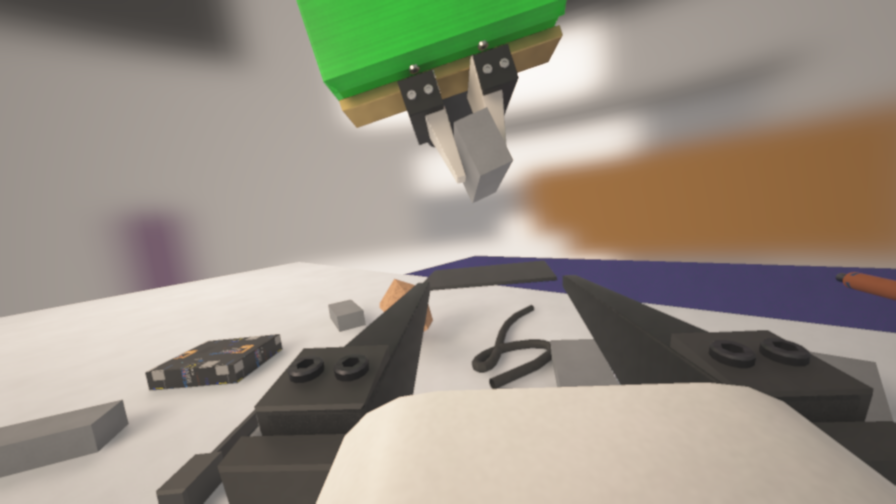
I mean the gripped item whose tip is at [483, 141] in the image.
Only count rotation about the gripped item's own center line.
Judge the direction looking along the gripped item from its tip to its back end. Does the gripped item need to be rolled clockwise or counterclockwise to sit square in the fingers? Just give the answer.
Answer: clockwise

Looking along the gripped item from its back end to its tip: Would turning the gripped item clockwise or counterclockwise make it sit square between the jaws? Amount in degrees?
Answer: 7° counterclockwise
